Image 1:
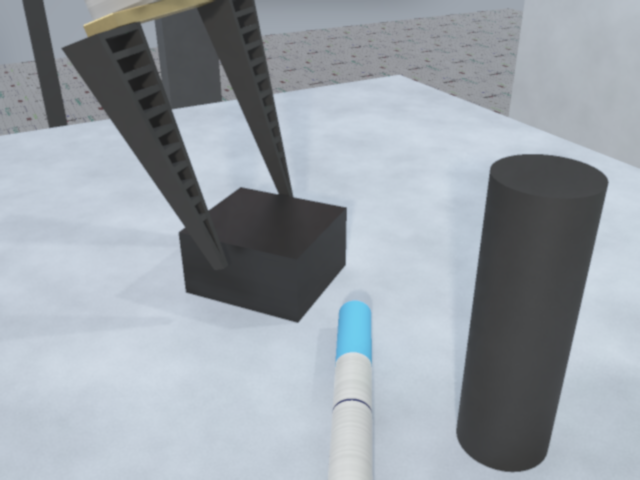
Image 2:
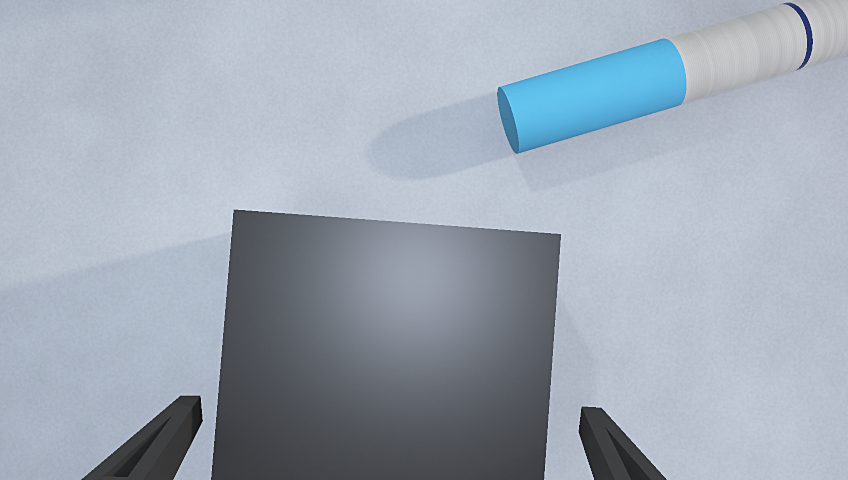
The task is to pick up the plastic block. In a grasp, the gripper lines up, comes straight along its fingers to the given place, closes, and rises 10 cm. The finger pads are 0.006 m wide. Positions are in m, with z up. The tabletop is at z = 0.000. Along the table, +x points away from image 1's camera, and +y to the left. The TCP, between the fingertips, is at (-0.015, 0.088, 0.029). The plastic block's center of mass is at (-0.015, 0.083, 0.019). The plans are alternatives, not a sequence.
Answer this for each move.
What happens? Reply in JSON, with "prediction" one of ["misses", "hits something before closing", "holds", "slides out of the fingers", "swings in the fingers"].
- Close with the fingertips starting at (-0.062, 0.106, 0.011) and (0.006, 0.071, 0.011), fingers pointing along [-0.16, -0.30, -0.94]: {"prediction": "hits something before closing"}
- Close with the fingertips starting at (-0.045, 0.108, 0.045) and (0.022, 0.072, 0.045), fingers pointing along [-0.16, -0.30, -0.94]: {"prediction": "misses"}
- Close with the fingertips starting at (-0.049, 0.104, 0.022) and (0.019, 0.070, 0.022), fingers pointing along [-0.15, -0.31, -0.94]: {"prediction": "holds"}
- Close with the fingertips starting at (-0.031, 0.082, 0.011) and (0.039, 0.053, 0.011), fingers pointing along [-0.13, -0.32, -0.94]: {"prediction": "hits something before closing"}
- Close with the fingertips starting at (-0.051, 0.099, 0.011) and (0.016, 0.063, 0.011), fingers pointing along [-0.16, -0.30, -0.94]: {"prediction": "holds"}
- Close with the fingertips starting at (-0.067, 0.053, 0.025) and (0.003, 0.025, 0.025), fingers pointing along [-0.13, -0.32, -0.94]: {"prediction": "misses"}
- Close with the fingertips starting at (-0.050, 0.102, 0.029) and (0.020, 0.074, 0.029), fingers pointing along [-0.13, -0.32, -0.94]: {"prediction": "holds"}
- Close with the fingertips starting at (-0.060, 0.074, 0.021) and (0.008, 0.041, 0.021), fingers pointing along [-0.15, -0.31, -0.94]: {"prediction": "holds"}
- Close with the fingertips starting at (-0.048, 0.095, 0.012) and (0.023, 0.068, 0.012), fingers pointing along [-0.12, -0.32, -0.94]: {"prediction": "holds"}
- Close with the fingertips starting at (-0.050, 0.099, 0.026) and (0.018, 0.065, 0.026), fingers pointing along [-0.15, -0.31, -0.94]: {"prediction": "holds"}
